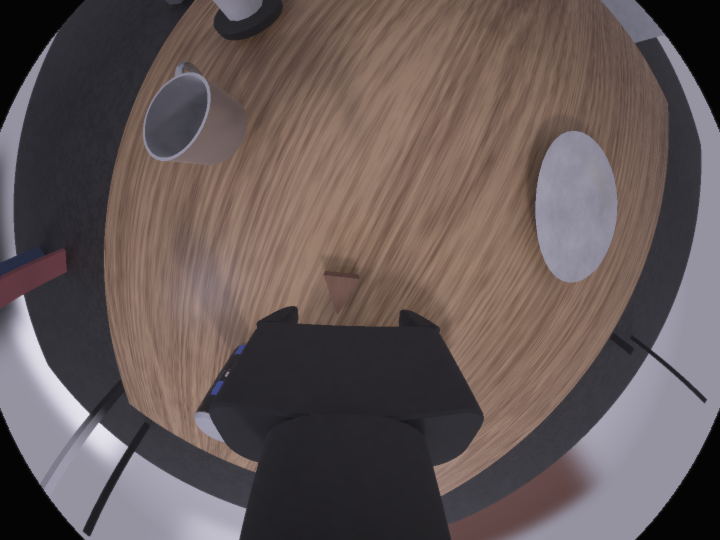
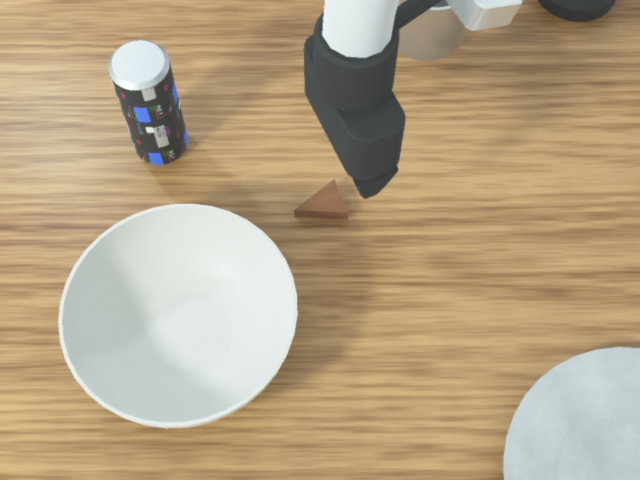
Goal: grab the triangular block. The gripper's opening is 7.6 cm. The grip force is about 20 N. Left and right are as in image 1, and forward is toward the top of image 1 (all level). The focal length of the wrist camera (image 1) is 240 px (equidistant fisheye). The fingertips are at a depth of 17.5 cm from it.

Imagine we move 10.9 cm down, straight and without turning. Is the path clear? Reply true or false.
false

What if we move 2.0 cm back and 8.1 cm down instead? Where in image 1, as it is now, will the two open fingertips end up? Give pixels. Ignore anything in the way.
(315, 293) and (385, 295)

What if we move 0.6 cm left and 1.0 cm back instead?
(292, 324) and (390, 327)

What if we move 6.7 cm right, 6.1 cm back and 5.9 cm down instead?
(377, 335) and (443, 334)

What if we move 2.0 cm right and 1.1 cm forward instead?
(324, 300) and (426, 302)

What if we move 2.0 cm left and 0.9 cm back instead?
(274, 323) and (372, 327)

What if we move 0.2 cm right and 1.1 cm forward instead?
(299, 299) and (403, 303)

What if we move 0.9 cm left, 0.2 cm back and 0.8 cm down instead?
(289, 310) and (386, 314)

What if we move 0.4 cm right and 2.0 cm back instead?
(306, 335) and (402, 338)
